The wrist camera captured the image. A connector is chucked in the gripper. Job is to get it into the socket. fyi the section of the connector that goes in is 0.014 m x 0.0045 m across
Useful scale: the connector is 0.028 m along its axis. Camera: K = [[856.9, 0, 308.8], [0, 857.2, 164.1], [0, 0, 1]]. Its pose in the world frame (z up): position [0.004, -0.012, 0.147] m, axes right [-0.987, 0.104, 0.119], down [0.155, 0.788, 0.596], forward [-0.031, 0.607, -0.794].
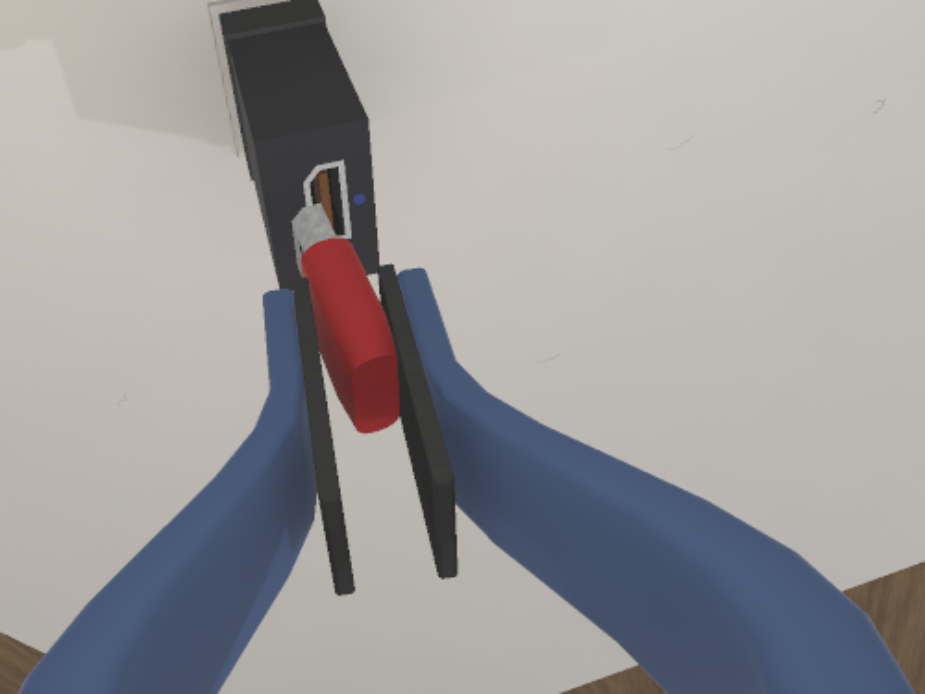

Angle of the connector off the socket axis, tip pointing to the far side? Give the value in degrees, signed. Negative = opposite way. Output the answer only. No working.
-6.5

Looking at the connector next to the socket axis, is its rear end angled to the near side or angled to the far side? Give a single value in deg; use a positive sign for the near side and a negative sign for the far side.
-6.5

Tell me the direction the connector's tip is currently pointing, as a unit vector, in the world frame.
[0.18, -0.10, -0.98]

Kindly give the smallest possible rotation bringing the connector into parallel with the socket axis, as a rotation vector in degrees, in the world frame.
[6, 6, 0]

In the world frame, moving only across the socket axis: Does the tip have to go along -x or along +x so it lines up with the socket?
-x

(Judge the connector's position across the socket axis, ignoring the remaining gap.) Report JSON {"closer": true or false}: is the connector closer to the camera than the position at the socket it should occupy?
{"closer": true}

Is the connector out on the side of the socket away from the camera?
No

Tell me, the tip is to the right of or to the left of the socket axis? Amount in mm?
4.3 mm left

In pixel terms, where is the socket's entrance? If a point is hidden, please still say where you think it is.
[327, 204]

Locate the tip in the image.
[308, 239]

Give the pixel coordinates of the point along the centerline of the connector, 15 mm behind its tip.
[342, 316]

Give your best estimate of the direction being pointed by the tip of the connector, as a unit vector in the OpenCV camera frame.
[-0.30, -0.63, 0.71]

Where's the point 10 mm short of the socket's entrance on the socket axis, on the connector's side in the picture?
[341, 246]

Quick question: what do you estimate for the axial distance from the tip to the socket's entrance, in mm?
10.1

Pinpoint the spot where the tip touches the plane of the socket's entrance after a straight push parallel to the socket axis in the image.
[296, 196]

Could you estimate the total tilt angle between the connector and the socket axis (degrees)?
8.3
